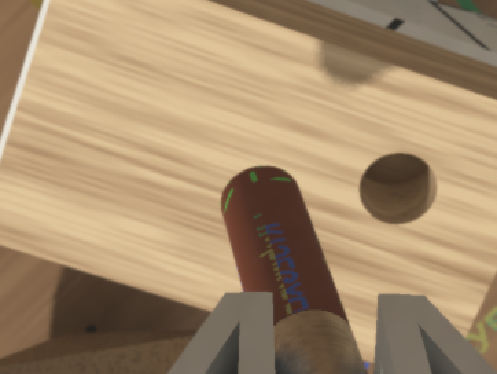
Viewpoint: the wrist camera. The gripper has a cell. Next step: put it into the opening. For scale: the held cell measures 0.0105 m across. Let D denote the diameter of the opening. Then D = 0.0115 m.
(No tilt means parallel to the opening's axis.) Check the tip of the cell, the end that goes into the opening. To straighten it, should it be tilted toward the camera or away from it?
Away from it

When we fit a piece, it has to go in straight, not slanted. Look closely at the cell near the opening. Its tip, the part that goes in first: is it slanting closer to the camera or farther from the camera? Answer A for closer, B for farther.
A

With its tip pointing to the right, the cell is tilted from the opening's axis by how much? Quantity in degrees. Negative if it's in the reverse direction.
-8

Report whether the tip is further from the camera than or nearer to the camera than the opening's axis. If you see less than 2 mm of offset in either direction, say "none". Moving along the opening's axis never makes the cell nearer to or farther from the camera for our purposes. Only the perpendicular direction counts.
nearer

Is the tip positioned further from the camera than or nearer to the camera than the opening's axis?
nearer
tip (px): [260, 198]
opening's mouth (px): [398, 188]
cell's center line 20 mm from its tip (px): [289, 289]
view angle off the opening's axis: 24°
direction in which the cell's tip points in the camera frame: [-0.16, -0.49, 0.86]
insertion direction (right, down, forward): [0.00, -0.35, 0.94]
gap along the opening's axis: 22.1 mm
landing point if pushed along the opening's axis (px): [259, 137]
